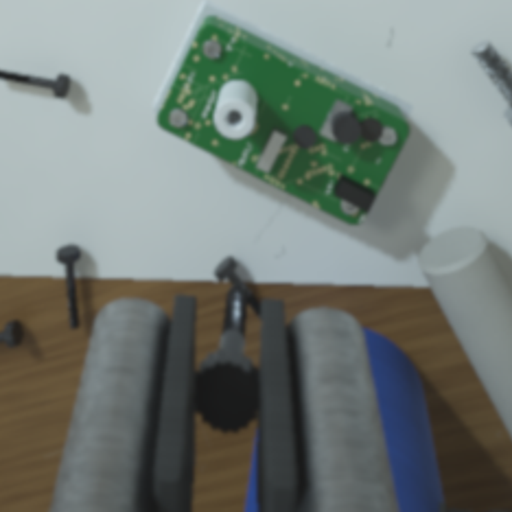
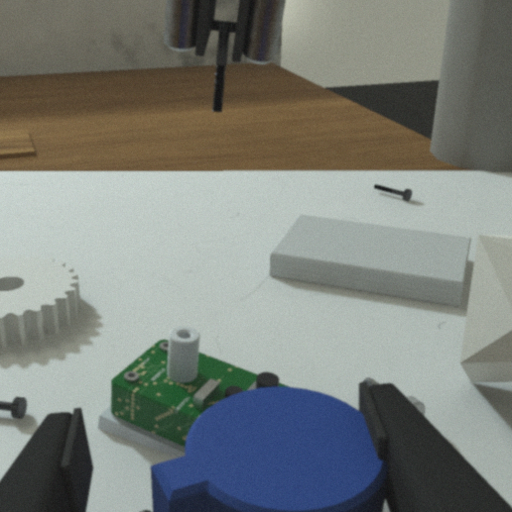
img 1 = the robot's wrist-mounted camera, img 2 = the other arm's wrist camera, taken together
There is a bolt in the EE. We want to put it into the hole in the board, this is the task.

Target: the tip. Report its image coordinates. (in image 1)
[237, 295]
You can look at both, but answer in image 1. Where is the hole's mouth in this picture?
[234, 119]
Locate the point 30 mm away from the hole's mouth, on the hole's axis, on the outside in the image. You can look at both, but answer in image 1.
[225, 173]
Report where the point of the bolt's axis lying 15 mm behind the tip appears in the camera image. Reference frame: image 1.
[231, 354]
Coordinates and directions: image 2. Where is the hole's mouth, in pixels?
[184, 333]
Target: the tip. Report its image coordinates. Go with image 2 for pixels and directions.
[217, 111]
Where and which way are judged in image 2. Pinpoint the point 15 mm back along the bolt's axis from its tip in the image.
[222, 53]
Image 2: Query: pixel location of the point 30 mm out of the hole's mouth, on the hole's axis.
[190, 249]
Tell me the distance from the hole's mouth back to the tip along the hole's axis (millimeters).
71
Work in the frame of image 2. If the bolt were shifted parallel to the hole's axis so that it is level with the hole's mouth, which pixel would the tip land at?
[199, 332]
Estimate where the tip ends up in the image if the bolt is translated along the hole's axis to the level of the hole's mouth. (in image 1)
[253, 114]
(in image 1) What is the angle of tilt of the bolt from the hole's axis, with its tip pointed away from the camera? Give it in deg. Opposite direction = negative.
9
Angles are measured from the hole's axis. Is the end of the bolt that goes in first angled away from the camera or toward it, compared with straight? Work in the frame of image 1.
away
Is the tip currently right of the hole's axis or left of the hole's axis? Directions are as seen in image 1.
Right
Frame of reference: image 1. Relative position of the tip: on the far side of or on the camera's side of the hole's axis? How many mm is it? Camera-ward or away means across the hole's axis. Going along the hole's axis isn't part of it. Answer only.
2 mm to the camera's side
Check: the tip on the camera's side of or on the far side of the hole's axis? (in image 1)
Camera's side
